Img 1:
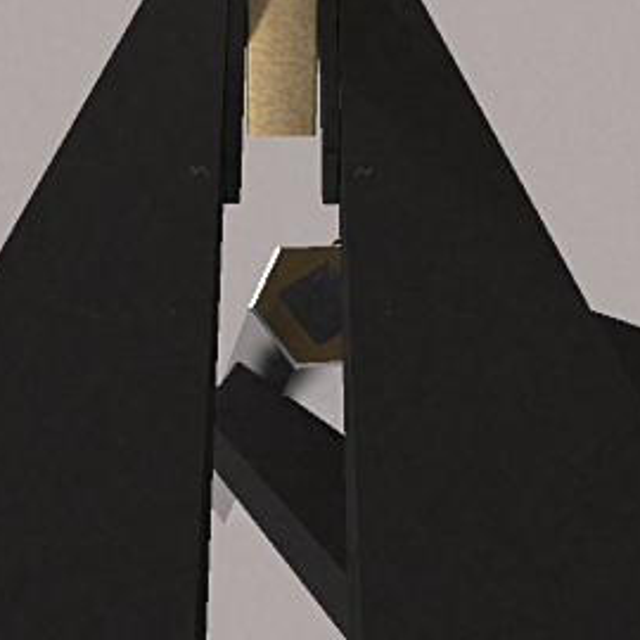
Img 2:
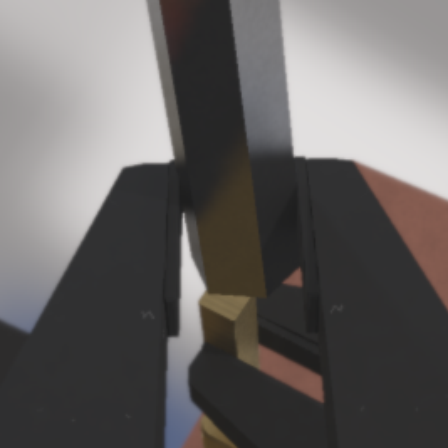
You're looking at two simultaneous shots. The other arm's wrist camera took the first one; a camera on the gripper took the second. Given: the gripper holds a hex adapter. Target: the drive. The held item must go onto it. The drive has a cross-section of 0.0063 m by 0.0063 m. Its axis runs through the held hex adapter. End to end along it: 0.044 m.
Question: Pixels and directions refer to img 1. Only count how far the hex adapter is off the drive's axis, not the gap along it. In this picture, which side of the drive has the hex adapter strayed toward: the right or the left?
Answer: It has strayed toward the right.

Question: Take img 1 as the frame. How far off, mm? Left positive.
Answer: -4.3 mm

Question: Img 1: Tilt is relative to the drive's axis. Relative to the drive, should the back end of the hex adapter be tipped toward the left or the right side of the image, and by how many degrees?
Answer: Toward the right side, 10 degrees

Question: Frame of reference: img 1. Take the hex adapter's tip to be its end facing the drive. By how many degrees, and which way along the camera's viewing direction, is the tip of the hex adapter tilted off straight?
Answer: 10° toward the camera

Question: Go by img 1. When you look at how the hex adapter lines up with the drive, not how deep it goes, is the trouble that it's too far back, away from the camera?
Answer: No
